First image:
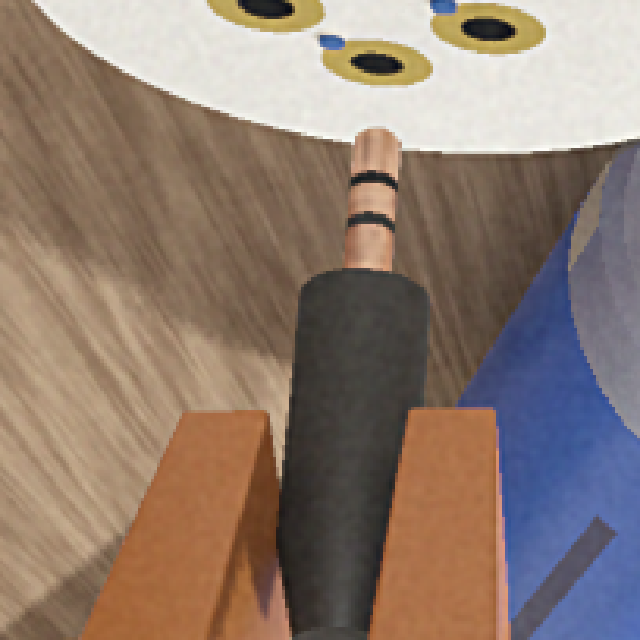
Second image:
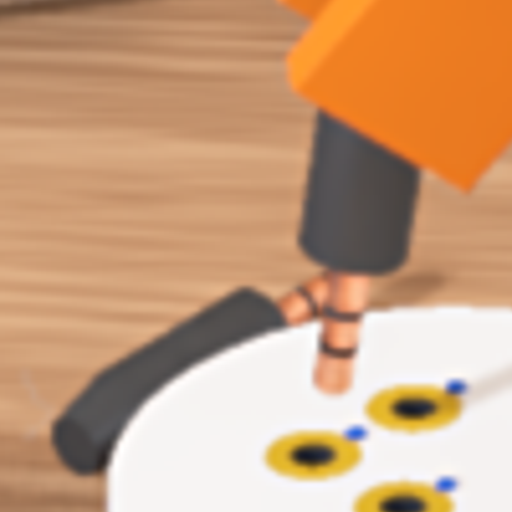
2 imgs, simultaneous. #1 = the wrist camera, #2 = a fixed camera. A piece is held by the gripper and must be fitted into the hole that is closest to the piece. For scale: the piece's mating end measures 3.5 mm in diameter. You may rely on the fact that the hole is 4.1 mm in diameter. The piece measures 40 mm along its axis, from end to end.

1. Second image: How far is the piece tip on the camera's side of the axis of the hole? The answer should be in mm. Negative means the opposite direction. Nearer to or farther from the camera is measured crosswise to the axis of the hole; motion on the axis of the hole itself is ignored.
1
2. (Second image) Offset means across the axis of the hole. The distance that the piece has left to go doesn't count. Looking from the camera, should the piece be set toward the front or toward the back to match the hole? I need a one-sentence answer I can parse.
It should be set toward the back.
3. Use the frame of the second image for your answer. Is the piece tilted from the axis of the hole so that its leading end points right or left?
Left
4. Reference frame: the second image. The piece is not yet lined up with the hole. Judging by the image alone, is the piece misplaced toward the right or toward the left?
Toward the right
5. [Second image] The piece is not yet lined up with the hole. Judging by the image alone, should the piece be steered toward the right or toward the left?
Toward the left
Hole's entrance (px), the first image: (377, 63)
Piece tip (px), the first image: (378, 135)
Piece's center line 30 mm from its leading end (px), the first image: (349, 507)
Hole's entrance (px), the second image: (312, 455)
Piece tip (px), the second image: (331, 389)
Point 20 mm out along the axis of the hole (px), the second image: (301, 247)
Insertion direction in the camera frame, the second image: [0.09, 0.93, 0.35]
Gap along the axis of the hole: 7 mm
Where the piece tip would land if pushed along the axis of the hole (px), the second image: (334, 459)
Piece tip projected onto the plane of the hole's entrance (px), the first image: (386, 53)
